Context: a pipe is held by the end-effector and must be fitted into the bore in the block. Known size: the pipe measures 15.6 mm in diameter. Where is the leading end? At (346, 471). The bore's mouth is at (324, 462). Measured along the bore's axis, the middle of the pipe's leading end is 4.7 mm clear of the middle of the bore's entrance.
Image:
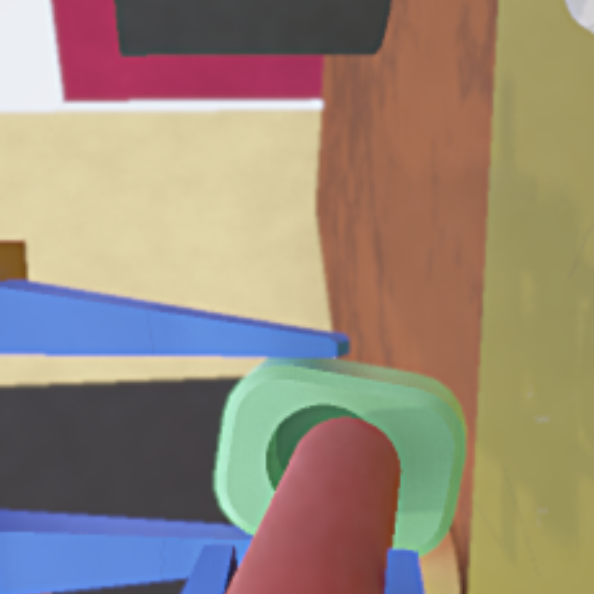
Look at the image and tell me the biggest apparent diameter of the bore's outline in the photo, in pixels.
118
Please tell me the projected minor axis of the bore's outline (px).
114
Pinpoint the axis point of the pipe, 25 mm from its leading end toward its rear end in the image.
(334, 514)
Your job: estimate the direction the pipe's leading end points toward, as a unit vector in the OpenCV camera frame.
[0.02, -0.27, 0.96]
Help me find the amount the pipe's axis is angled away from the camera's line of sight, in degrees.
12.8
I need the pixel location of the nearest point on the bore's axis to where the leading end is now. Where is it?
(321, 469)
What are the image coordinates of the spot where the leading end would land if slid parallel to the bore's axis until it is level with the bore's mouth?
(348, 464)
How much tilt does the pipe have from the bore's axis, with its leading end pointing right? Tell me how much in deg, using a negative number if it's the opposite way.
-0.7
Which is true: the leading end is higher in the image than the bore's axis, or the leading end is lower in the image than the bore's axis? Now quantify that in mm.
0 mm
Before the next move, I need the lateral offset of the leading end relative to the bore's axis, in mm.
4
